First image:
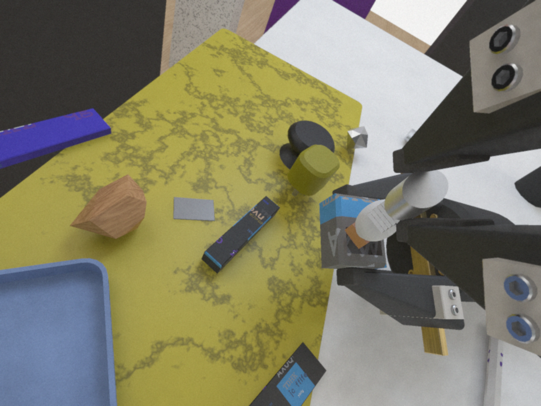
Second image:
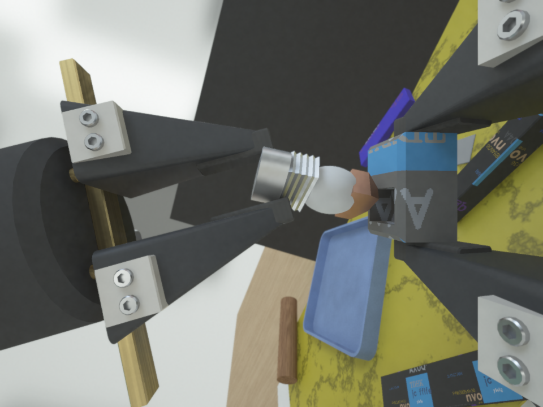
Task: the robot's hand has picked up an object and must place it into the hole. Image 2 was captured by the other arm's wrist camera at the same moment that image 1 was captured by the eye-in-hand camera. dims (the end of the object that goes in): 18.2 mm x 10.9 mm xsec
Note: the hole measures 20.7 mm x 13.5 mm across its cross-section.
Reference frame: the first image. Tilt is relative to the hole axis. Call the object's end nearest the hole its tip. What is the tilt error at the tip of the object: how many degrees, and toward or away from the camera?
4° toward the camera

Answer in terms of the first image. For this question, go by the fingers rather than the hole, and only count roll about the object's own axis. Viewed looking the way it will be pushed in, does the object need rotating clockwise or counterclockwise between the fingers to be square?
clockwise

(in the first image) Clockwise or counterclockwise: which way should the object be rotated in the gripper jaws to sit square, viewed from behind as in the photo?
Clockwise

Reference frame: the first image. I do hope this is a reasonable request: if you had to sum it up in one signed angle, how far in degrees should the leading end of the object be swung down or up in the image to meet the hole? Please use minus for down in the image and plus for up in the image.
+11°

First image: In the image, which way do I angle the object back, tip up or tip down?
Tip up

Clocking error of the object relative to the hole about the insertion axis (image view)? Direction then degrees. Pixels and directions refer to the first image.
CCW 33 deg

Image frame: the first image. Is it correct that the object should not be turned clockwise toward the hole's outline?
No

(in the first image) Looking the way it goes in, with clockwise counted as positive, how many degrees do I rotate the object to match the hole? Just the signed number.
+33

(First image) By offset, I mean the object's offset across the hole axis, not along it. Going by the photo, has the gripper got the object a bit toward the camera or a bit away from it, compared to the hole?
A bit toward the camera, 3.8 mm.

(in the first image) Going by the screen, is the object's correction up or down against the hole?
The correction is down on the screen.

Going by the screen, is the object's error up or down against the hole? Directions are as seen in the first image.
The error is up on the screen.

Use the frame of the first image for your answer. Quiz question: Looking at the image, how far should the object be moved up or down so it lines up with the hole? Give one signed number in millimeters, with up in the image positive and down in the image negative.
-3.8 mm
